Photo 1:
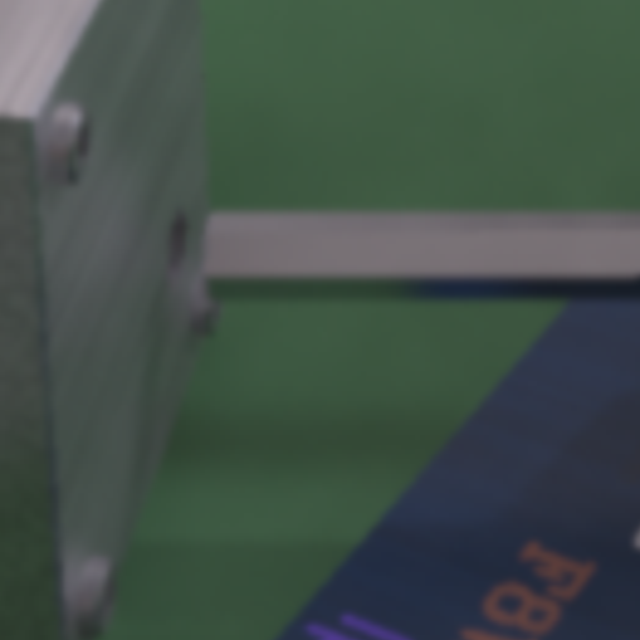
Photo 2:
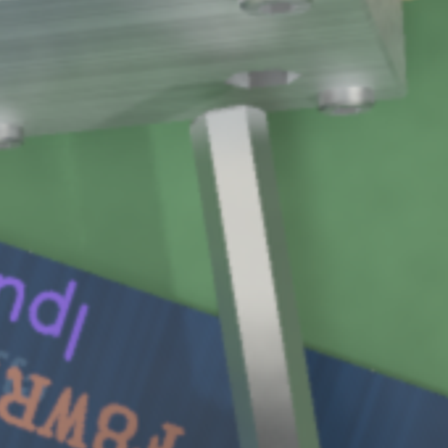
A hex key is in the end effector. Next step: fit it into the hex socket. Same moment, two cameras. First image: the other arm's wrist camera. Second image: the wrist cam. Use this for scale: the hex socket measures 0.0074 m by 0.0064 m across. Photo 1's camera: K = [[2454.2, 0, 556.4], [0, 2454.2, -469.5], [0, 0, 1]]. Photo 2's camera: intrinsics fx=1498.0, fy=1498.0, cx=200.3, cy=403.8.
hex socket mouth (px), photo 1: (176,249)
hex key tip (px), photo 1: (205,256)
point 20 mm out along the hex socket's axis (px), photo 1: (411,265)
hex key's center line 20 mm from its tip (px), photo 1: (447,255)
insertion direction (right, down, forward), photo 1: [-1.00, -0.04, 0.09]
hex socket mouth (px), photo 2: (262,78)
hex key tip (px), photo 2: (226,114)
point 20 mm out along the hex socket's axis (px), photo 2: (274,297)
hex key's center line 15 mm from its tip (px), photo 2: (252,277)
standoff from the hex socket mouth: 3 mm
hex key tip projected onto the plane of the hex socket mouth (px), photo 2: (224,78)
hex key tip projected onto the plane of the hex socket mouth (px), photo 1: (167,254)

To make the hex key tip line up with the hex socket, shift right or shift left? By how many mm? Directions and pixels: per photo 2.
3 mm right

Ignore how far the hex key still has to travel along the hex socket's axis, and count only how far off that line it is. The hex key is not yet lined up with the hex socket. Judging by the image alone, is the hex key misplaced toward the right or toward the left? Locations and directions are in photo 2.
Toward the left

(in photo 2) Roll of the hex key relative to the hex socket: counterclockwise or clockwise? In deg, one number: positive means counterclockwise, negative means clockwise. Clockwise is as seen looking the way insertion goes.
-8.8

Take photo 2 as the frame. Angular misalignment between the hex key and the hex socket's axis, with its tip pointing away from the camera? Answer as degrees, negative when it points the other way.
1.5

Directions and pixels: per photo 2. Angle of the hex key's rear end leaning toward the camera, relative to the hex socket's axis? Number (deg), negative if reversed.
1.5
